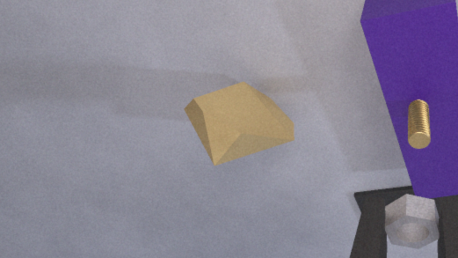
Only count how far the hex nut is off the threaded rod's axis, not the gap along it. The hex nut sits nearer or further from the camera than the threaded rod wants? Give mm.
Nearer, 6.7 mm.
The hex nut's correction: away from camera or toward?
Away from the camera.
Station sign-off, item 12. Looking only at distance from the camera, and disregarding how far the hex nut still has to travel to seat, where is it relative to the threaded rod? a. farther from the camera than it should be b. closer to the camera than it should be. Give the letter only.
b
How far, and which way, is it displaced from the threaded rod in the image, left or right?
2.2 mm left
